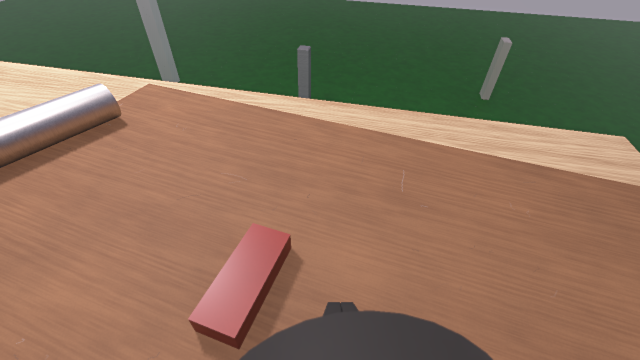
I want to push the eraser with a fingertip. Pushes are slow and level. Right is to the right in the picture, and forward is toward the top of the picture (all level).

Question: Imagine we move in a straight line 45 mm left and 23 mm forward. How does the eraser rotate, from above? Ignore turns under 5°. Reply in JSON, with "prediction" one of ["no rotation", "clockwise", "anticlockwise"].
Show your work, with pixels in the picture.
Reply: The push goes from (340, 309) to (255, 266).
In the picture, it goes mostly left.
The center of mass is at (246, 278).
The push's line passes above the center of mass.
Pushing left, above the center of mass, turns it counterclockwise.
Answer: {"prediction": "anticlockwise"}
